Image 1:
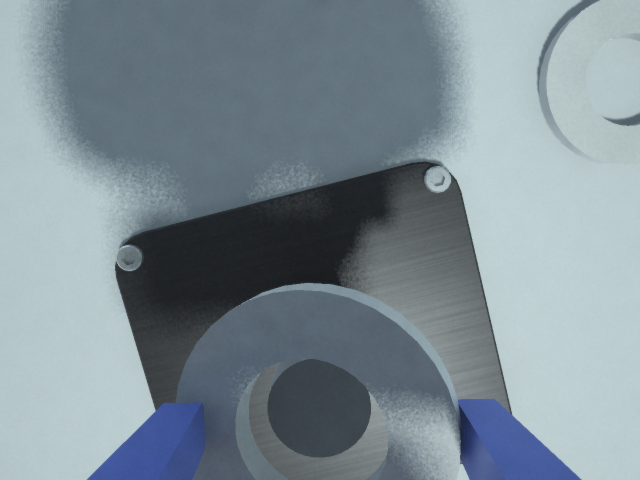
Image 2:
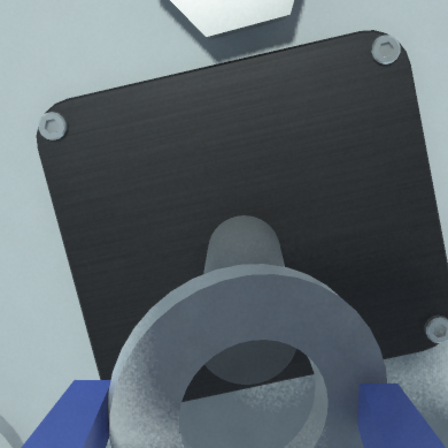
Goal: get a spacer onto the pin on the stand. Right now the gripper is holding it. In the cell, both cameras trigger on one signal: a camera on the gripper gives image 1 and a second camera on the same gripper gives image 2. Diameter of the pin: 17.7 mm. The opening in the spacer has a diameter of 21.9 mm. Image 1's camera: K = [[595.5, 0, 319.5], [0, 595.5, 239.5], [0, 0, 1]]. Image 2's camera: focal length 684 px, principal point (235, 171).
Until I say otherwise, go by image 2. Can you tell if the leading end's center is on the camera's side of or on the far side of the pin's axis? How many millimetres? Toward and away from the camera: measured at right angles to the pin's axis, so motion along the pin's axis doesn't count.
Far side, 3.9 mm
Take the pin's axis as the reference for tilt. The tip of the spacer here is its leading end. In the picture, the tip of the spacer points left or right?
left
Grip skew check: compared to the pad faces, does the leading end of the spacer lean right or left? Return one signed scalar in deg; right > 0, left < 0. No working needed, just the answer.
-14
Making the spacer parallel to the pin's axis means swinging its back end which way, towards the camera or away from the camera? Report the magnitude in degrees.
Towards, 1 deg
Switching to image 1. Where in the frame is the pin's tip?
(319, 408)
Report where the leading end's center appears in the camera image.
(318, 419)
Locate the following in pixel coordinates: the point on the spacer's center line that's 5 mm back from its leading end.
(309, 434)
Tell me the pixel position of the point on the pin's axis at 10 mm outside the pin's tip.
(318, 433)
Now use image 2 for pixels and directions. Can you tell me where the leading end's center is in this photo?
(246, 395)
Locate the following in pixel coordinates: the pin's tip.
(246, 335)
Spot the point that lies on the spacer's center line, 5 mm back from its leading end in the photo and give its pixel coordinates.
(254, 412)
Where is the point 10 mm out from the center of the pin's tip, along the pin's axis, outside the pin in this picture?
(246, 360)
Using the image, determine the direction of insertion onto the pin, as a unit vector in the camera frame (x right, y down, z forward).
[0.01, -0.15, 0.99]
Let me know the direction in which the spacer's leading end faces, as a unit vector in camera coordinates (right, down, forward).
[-0.23, -0.15, 0.96]
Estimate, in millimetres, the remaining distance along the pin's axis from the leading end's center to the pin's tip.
13.8 mm
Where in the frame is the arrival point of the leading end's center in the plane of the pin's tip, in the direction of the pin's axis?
(245, 357)
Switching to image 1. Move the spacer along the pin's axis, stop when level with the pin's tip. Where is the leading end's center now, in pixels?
(319, 386)
